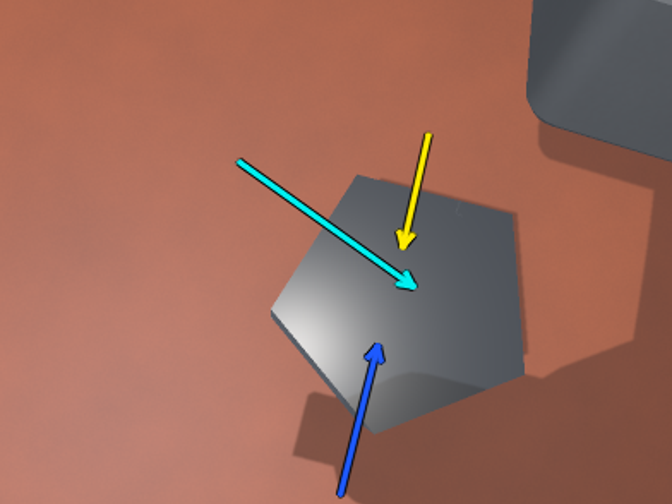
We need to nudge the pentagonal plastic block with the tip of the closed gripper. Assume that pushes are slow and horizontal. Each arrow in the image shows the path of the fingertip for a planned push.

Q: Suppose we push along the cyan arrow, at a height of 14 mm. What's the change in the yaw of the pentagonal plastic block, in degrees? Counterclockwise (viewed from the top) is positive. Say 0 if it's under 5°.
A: -23
